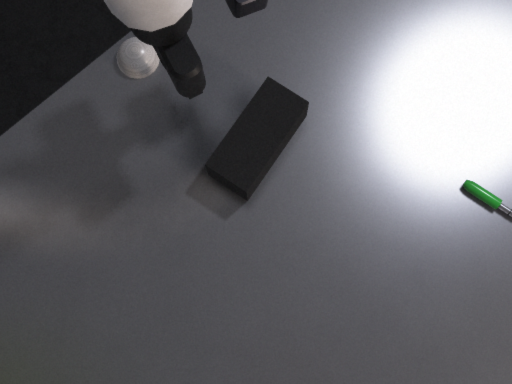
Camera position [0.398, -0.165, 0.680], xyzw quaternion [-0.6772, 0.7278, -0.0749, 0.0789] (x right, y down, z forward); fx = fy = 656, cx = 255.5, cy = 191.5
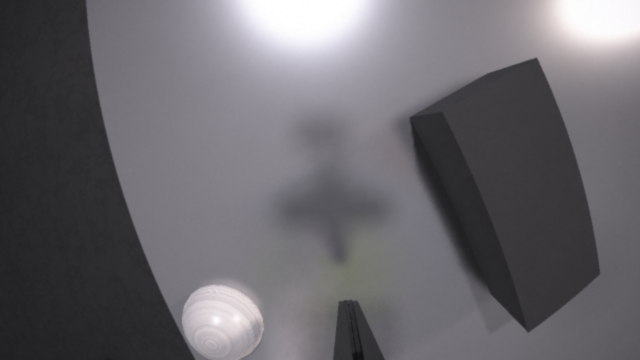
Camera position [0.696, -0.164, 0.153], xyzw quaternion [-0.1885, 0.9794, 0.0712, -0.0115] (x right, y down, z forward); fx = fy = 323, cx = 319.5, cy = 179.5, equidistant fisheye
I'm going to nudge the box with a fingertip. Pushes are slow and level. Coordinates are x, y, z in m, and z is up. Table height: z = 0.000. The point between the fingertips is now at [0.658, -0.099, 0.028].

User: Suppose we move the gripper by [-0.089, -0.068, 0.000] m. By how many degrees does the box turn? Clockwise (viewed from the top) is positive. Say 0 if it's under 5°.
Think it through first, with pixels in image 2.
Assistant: The push goes from [347, 306] to [559, 230].
In image 2, it goes mostly right.
The center of mass is at [517, 198]. Projected to the push's height, it's at [524, 201].
The push's line passes below the center of mass.
Pushing right, below the center of mass, turns it counterclockwise.
Answer: -39
